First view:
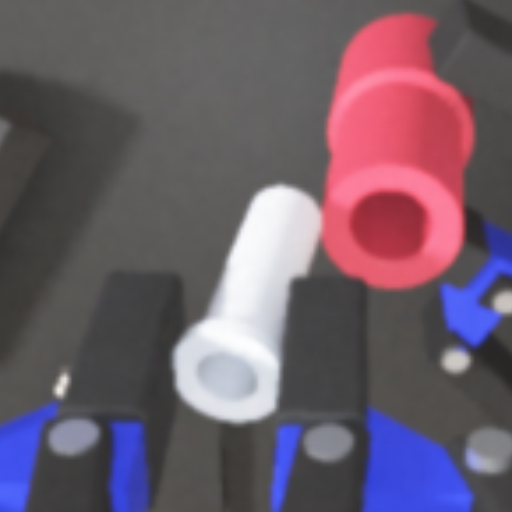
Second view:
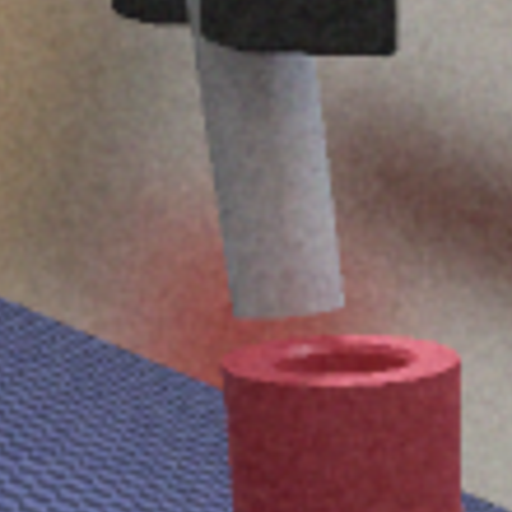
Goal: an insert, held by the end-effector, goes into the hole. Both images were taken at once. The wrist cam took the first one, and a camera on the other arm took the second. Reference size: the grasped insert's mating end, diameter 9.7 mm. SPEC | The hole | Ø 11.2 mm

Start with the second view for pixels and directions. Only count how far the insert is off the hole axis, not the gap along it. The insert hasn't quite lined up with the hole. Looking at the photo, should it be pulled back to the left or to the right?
It should be pulled back to the right.
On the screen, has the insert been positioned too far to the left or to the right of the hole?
It has been positioned too far to the left.
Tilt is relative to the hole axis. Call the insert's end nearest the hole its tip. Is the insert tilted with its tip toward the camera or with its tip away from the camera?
It's tilted 3° with its tip toward the camera.
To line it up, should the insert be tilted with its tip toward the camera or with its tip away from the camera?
Tilt it 3° with its tip away from the camera.
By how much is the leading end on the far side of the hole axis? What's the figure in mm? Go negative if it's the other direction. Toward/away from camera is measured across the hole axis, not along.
13.4
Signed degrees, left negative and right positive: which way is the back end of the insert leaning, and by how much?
-4°
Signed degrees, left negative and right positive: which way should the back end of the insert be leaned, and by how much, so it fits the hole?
+4°
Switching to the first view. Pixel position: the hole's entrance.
[390, 228]
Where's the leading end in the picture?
[286, 218]
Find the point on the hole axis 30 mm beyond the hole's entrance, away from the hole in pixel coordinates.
[375, 366]
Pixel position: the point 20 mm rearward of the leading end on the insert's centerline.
[252, 310]
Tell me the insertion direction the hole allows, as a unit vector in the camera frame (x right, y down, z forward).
[0.09, -0.56, 0.82]
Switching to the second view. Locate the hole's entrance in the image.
[341, 358]
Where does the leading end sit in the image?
[289, 309]
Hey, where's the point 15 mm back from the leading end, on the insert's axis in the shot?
[264, 126]
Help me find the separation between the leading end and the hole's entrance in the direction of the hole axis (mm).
1.5
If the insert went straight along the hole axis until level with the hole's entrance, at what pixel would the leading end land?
[290, 327]
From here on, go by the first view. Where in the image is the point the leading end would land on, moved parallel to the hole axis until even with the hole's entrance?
[287, 212]
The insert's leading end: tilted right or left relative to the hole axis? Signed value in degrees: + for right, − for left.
4
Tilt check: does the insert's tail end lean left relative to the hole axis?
Yes
